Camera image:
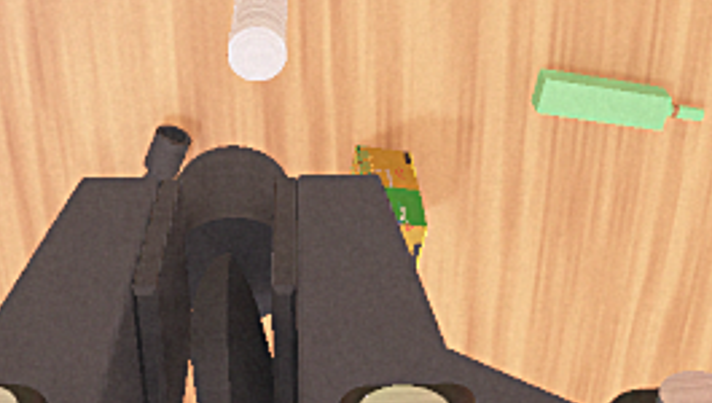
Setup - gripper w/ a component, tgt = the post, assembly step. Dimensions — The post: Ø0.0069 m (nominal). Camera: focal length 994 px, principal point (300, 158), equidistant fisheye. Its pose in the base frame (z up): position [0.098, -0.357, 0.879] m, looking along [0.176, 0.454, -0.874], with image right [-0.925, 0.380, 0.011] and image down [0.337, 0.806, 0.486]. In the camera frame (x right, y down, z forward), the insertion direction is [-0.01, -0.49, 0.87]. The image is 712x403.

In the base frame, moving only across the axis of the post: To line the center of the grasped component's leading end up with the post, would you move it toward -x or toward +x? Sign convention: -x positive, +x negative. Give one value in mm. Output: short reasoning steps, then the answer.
Move to the right ≈ 1.3 mm, along [-0.88, 0.47, 0.00]
Move further from the camera ≈ -2.8 mm, along [0.47, 0.88, 0.00]
x: 1.3 × -0.88 + -2.8 × 0.47 = -2.5 mm
Answer: 2.5

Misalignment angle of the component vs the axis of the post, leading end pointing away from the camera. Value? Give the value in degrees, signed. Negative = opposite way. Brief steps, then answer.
If it were straight, the component would be seen about 31° from end-on
It's seen about 32° from end-on
Its back end leans 32 - 31 = 1° further from the camera, so its leading end points nearer to the camera
Answer: -1

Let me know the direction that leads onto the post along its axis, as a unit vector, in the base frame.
[0.00, 0.00, -1.00]

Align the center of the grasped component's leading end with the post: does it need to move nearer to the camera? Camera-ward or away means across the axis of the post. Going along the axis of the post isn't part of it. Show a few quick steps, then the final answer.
Leading end at (232, 195), post at (256, 57)
Gap along the axis ≈ 26.3 mm
Pushed straight on, it lands at (244, 78)
Its miss has a component of 21.6 px further from the camera
Scale that way ≈ 7.86 px/mm
Offset = 21.6 / 7.86 = 2.7 mm
Answer: Yes

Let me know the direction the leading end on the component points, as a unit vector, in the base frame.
[0.04, -0.04, -1.00]

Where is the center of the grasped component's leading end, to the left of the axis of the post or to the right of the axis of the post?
Left

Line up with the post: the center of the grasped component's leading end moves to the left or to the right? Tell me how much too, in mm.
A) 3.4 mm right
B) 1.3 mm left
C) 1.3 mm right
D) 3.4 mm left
C

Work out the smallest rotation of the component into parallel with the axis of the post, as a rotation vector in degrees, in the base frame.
[2, 2, 0]

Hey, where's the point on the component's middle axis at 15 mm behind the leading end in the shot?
(234, 294)

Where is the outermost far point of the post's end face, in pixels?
(255, 76)

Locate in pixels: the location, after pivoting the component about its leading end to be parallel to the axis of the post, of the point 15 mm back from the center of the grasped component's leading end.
(224, 291)
